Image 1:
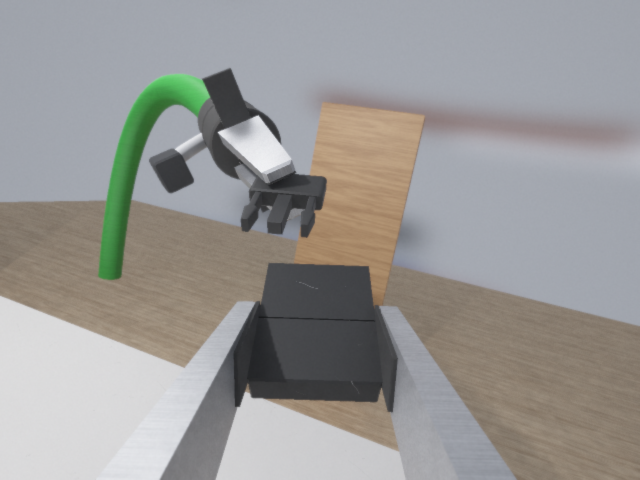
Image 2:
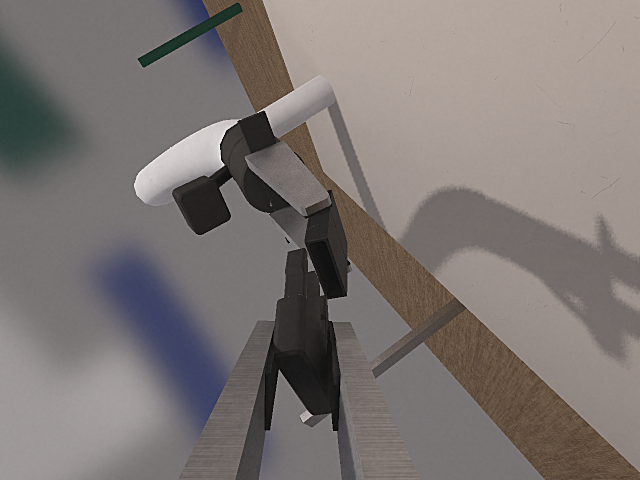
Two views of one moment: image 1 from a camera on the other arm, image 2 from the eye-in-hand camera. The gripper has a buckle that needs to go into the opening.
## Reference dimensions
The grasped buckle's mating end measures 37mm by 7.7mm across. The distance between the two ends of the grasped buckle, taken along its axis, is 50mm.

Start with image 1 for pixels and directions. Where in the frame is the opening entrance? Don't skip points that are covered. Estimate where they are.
[318, 274]
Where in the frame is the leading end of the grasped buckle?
[274, 228]
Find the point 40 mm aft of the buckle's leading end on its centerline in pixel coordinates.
[289, 189]
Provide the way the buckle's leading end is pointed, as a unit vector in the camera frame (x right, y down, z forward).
[-0.12, 0.59, -0.80]
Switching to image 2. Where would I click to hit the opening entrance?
[326, 270]
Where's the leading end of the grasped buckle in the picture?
[308, 277]
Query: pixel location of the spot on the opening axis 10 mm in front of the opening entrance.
[325, 283]
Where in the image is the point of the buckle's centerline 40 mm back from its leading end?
[307, 360]
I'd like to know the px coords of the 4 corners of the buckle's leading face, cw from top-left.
[287, 251], [305, 247], [327, 300], [311, 303]
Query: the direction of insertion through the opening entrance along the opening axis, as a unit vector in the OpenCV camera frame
[0.07, -0.58, 0.81]
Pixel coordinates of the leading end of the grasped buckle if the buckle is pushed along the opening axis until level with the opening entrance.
[314, 237]
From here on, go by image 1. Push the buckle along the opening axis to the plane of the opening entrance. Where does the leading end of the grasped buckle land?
[266, 271]
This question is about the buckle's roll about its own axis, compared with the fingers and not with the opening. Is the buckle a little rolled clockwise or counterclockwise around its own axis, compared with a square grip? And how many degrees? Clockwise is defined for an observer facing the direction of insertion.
counterclockwise, 18.9°
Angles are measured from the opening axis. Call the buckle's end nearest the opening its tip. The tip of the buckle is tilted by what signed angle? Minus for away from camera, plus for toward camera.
+2.6°
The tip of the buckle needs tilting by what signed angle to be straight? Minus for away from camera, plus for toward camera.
-2.6°
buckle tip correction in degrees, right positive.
6.1
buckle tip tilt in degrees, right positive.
-6.1
